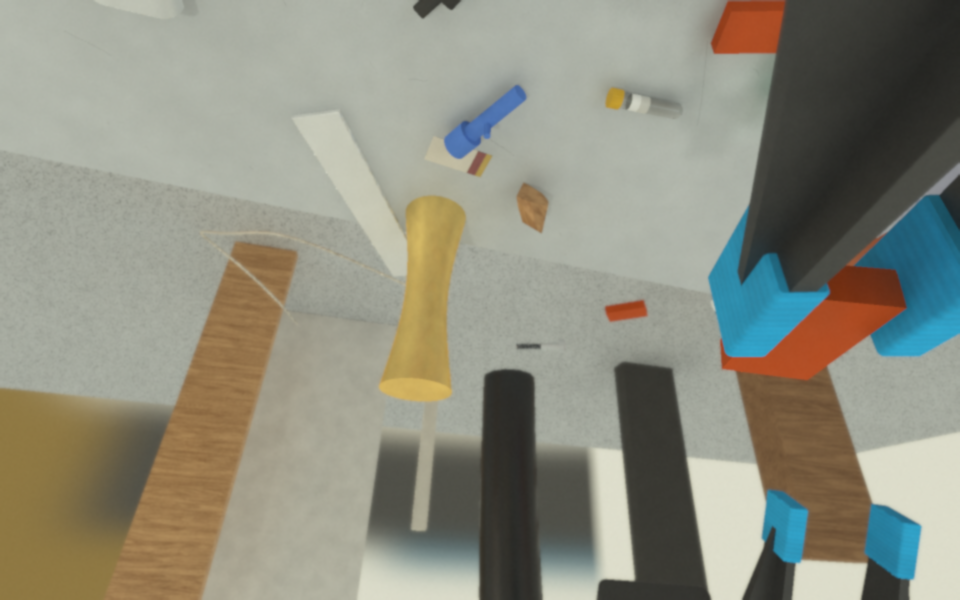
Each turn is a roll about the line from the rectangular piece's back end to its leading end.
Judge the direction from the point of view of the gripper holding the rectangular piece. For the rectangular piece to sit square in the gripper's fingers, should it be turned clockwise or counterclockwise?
Counterclockwise

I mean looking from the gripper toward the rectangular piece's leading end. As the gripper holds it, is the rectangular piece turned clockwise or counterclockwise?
Clockwise

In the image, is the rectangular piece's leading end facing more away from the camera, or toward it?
Away
